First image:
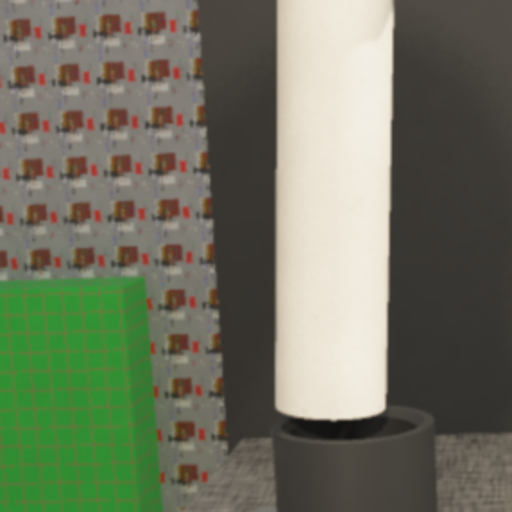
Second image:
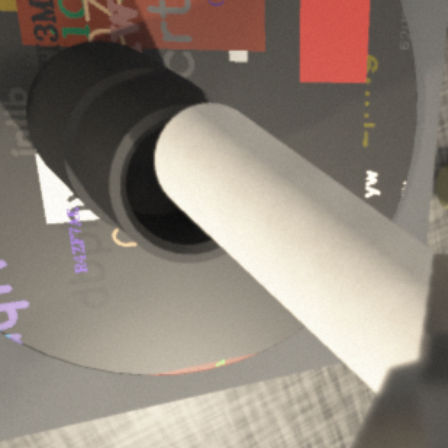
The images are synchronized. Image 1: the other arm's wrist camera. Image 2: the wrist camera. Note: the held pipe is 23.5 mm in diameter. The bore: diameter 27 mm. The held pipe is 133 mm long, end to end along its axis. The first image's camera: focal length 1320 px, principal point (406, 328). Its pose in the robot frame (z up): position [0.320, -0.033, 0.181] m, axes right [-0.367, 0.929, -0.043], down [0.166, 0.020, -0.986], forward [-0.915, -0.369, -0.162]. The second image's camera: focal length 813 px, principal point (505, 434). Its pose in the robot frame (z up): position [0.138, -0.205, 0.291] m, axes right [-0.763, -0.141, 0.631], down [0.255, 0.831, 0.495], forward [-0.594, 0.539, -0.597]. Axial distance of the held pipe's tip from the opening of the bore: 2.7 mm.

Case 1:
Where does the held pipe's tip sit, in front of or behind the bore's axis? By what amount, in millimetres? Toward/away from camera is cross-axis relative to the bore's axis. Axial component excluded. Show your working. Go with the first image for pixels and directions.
The first image: leading end at (330, 405), bore at (352, 423)
The second image: leading end at (211, 160), bore at (193, 187)
Let g be the gap along the axis, d the offset away from the first image's camera, and s the offset to the right in the first image
s ≈ -4.6 mm
In the first image it looks 3.9 mm out along the axis: 0.97 g + 0.23 d = 3.9
In the second image it looks -6.9 mm across the axis (down is positive): -0.92 d + 0.39 s = -6.9
Solving: g = 2.7 mm, d = 5.6 mm
=> Behind, 5.6 mm

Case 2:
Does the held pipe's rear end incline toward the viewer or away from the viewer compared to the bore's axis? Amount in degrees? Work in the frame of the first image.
Toward, 1°

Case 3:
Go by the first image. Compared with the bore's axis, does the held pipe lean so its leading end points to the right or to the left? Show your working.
Leading end at (330, 405)
50 mm back along its center line: (333, 171)
If it were straight, that would be at (317, 171)
The difference has a component of 15.5 px to the right
At about 4.8 px/mm, that's 15.5 / 4.8 = 3.2 mm
Its rear end leans asin(3.2 / 50) = 4° that way, so its leading end points to the left
=> Left
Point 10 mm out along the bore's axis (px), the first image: (350, 376)
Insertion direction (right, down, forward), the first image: [0.04, 0.99, 0.16]
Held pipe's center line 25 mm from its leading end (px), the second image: (266, 205)
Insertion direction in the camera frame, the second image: [-0.63, -0.49, 0.60]
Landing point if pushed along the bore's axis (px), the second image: (205, 156)
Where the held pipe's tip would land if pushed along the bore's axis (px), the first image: (331, 418)

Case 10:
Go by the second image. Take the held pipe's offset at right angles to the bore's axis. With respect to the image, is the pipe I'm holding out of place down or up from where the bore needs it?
up
